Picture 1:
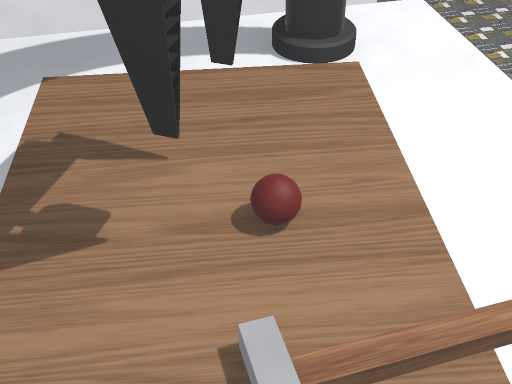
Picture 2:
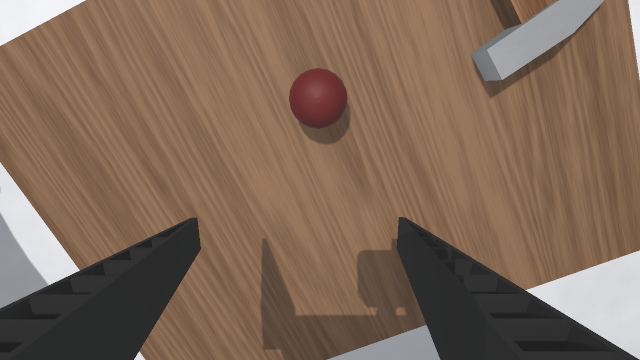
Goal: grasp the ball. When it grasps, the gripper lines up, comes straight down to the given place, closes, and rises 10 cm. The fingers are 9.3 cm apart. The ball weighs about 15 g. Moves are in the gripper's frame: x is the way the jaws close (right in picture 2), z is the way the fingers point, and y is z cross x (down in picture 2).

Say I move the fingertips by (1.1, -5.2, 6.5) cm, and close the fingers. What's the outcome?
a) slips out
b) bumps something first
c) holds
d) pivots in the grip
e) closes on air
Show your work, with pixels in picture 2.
Open fingertips: (246, 110) and (396, 110)
Their height above the table: 2.1 cm
Way in: clear.
The fingers overlap it by 1.5 cm from their tips.
Width at the pads: 3.5 cm
Once gripped, the pads press on it about 10° from head-on.
Weight: about 15 g
Center of mass: (318, 99), 0.7 cm horizontally from the middle of where it's gripped
The pads can hold that.
Answer: c
